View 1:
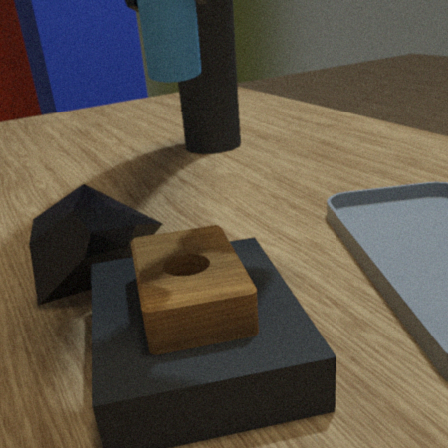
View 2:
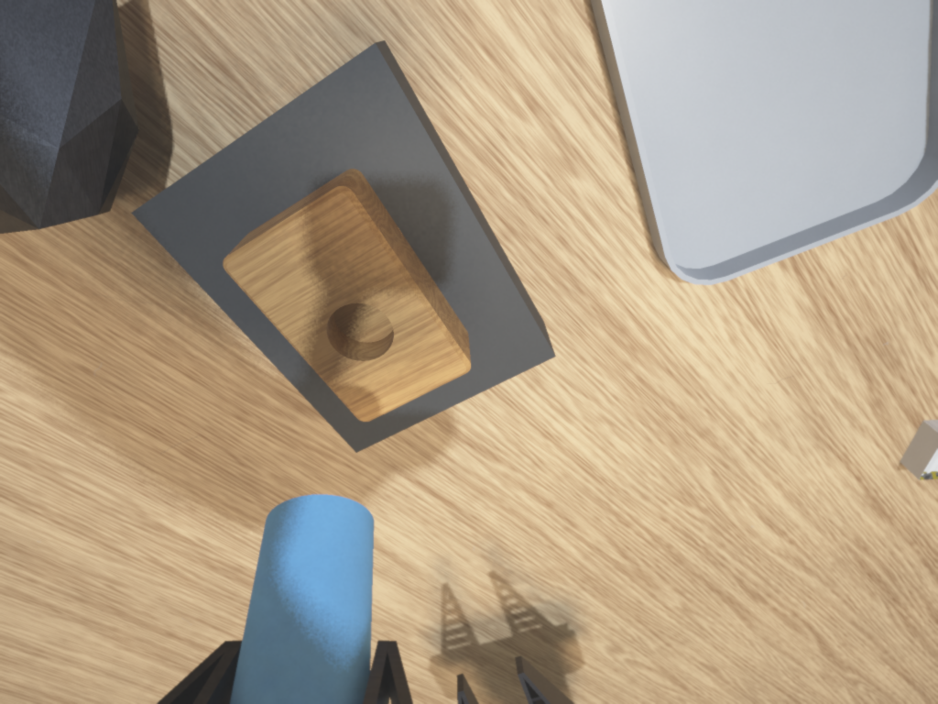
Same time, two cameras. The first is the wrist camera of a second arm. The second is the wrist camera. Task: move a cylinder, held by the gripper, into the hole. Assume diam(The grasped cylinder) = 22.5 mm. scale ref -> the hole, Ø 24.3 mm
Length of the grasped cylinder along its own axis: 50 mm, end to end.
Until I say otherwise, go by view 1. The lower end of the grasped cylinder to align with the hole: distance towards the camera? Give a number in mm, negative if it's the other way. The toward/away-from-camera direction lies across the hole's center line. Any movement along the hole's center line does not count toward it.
+2
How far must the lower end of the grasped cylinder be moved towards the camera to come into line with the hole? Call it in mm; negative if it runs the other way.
+2
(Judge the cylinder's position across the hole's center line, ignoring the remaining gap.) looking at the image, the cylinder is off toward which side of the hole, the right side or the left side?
the right side
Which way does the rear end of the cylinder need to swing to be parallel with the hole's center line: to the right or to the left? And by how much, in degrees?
0°
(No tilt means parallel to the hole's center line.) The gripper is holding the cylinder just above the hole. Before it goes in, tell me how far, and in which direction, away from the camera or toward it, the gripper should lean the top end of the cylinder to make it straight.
11 degrees, away from the camera
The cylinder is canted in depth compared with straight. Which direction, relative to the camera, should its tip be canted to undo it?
Toward the camera
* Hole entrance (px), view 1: [186, 264]
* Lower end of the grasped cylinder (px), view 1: [174, 72]
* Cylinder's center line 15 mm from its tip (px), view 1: [170, 35]
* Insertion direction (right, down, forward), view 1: [0.08, 0.87, 0.49]
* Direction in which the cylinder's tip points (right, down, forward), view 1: [0.06, 0.76, 0.64]
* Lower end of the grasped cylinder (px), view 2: [320, 524]
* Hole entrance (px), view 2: [360, 333]
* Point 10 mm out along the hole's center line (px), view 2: [356, 347]
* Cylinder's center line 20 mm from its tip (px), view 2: [310, 621]
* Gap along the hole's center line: 90 mm
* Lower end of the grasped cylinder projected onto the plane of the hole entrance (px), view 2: [370, 322]
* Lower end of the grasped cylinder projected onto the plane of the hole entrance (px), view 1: [197, 261]
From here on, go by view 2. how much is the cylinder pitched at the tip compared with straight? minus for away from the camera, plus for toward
+8°
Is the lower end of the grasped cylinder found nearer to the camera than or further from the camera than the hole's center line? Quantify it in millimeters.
5 mm nearer
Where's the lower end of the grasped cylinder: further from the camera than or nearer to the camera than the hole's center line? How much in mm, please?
5 mm nearer
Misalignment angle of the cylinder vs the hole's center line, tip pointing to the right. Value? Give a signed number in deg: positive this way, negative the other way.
-7
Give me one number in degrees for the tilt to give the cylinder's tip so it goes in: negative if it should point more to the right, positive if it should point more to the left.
-7°
